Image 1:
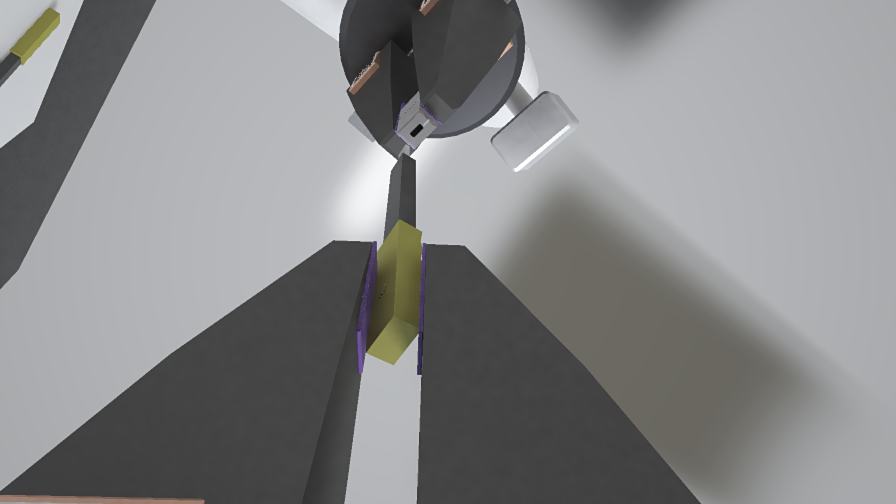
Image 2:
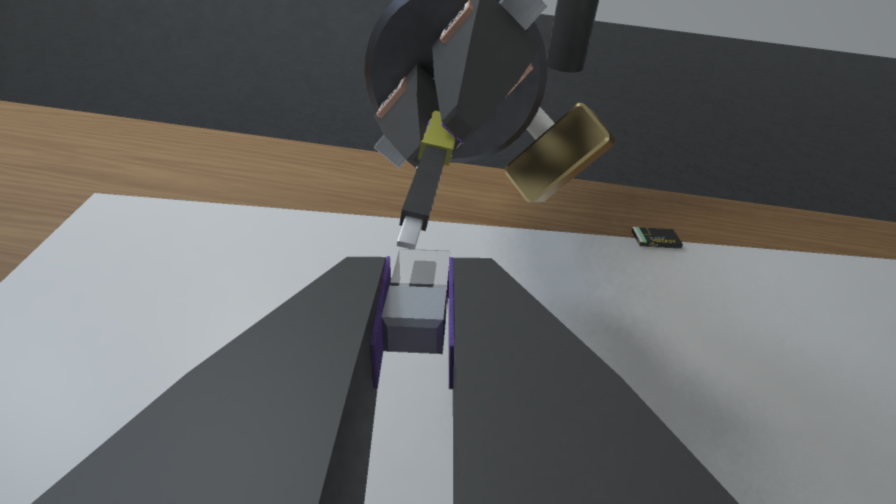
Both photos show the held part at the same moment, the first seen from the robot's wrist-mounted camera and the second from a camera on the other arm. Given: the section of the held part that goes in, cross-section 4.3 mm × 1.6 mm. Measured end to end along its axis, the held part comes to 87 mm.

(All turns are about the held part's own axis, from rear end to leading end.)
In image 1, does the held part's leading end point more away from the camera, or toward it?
away

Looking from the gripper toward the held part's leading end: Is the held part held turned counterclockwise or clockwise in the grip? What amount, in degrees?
clockwise, 30°

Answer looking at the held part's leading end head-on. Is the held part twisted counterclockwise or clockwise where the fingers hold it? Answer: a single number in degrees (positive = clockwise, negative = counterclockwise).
-30
